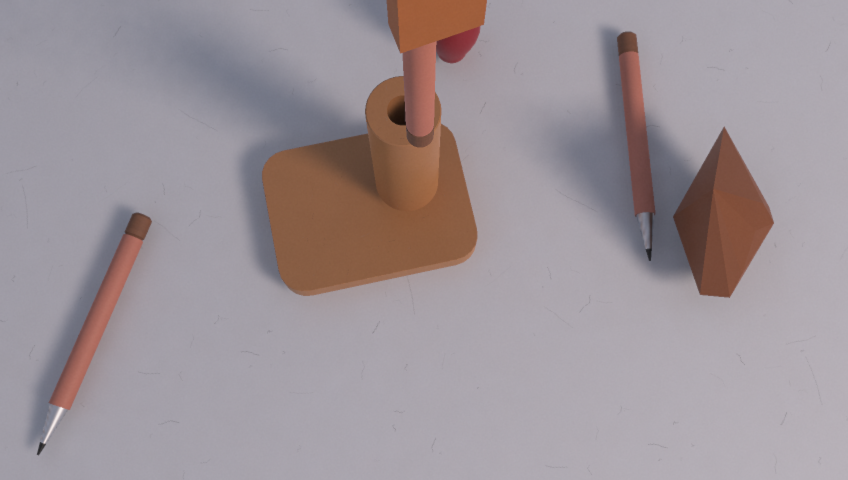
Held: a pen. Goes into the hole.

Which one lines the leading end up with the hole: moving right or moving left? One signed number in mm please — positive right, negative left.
-4.8
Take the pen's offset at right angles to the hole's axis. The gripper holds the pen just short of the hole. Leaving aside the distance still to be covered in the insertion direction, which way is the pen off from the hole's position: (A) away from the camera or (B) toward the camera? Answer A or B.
B
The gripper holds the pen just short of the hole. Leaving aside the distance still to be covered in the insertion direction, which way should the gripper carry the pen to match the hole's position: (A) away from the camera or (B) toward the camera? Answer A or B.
A
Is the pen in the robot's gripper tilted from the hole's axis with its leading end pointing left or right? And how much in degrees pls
0.0°
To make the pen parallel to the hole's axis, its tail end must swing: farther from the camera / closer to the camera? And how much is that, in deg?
0.2° farther
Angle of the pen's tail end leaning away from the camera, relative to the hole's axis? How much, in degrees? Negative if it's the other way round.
-0.2
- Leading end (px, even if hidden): x=420, y=136
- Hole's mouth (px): x=403, y=110
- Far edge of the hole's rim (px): x=402, y=95
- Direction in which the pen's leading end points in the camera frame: [0.00, 0.26, 0.97]
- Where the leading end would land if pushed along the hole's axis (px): x=420, y=157
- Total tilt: 0.2°
